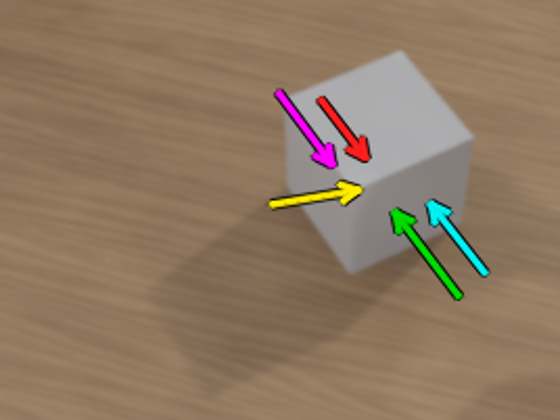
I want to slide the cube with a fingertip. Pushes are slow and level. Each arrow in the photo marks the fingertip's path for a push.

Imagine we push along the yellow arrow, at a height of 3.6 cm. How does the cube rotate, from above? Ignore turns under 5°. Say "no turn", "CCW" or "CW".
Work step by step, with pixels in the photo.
The push goes from (272, 204) to (358, 190).
In the photo, it goes mostly right.
The center of mass is at (375, 163). Projected to the push's height, it's at (375, 156).
The push's line passes below the center of mass.
Pushing right, below the center of mass, turns it counterclockwise.
Answer: CCW
